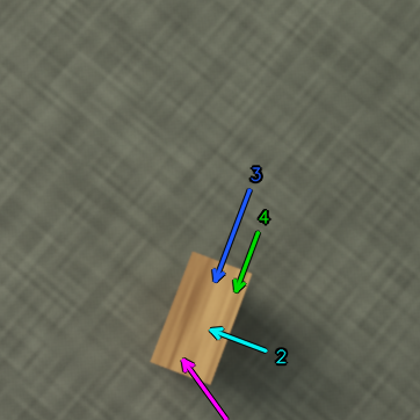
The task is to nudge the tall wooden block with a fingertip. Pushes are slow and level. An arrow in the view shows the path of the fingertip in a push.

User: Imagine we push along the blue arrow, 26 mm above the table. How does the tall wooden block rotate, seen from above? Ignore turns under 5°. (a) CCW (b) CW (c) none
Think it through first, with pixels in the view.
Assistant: The push goes from (249, 190) to (215, 280).
In the view, it goes mostly down.
The center of mass is at (199, 322).
The push's line passes through the center of mass.
Pushing down, through the center of mass, slides it with almost no turn.
Answer: c
